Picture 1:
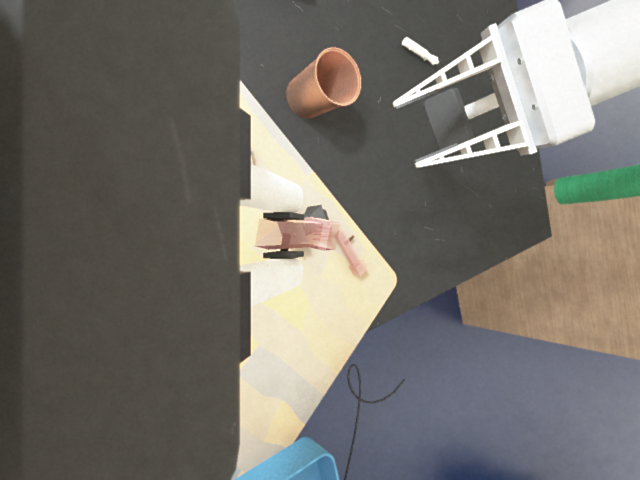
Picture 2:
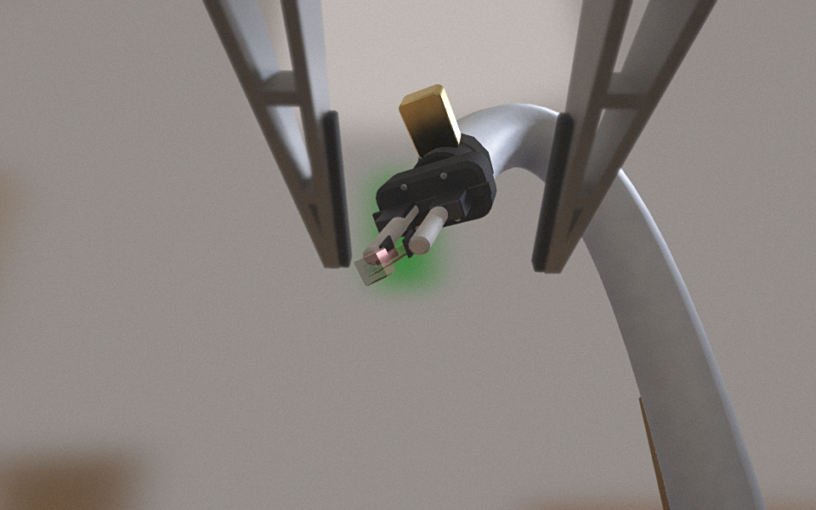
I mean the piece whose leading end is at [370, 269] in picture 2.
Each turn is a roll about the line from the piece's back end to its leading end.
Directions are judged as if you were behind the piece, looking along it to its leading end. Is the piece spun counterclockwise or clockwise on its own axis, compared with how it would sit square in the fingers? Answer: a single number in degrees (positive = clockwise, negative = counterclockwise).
12

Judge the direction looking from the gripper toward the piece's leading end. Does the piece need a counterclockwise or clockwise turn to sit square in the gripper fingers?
counterclockwise

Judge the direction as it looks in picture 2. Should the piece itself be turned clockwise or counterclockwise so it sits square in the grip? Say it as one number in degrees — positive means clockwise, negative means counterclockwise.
12
